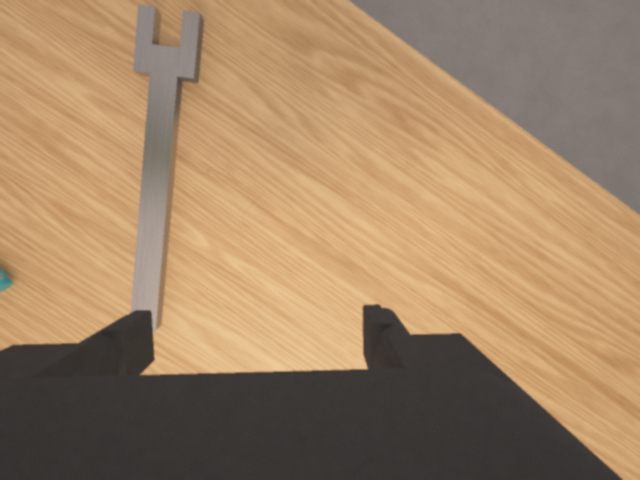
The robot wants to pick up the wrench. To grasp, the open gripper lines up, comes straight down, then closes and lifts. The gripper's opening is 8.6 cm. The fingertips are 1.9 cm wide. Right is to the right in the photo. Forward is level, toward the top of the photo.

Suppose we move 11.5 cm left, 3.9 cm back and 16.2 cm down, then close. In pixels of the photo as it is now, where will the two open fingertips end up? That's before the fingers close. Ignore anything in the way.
[96, 315] and [200, 313]

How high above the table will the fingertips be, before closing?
0.7 cm

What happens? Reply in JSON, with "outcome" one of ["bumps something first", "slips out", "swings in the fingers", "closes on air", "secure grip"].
{"outcome": "swings in the fingers"}
